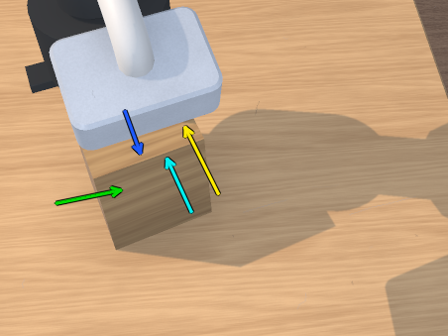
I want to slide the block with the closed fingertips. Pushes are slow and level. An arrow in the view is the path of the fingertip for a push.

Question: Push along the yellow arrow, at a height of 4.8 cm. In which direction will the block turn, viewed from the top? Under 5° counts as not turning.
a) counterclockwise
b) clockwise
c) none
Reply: a
